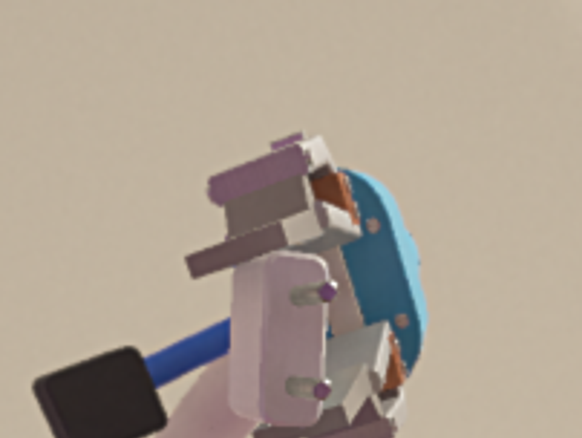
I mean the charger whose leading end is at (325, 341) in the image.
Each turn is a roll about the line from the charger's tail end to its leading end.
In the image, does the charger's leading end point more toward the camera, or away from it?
toward
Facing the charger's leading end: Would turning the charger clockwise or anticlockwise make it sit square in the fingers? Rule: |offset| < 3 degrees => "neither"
anticlockwise
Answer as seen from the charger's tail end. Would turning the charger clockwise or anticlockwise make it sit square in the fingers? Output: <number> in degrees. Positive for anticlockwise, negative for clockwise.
-24
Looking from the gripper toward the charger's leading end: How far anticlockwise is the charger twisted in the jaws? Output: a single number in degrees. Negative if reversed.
24
